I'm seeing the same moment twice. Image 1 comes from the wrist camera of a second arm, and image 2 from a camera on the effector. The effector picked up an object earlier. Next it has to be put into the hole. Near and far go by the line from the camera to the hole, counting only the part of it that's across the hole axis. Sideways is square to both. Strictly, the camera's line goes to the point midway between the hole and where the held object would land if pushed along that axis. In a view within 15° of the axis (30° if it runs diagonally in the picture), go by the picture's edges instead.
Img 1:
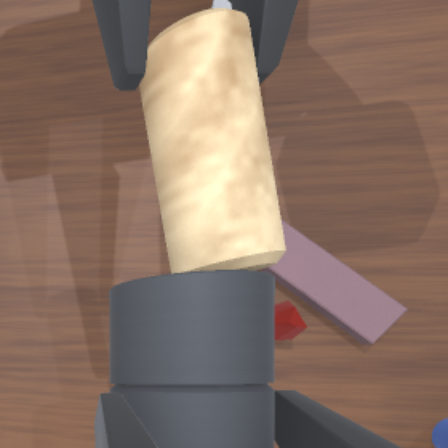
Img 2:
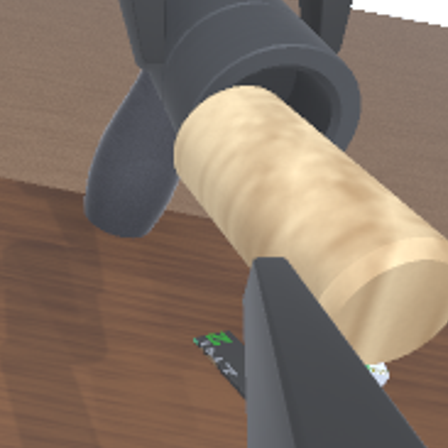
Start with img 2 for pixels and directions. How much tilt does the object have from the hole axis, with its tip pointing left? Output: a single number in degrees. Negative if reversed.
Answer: +8

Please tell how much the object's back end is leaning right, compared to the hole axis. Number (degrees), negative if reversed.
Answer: +8

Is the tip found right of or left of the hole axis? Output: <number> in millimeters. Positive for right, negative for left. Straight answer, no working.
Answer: -7.7

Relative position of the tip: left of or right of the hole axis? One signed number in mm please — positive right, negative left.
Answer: -7.7
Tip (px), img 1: [227, 274]
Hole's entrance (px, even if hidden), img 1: [186, 284]
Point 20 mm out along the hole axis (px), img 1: [186, 191]
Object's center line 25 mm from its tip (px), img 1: [208, 159]
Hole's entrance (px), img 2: [272, 127]
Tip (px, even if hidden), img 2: [225, 137]
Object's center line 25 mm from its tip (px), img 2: [295, 209]
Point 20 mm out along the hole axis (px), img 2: [311, 184]
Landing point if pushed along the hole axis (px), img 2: [222, 131]
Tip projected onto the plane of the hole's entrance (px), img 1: [227, 284]

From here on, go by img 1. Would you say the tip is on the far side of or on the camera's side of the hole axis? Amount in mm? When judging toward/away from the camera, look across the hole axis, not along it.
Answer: 4.6 mm to the far side

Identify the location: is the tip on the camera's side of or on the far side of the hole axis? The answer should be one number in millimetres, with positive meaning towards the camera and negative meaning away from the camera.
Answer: -4.6

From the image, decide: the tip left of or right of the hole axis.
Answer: Right

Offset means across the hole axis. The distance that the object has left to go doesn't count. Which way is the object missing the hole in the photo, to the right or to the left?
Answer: It's missing it to the right.
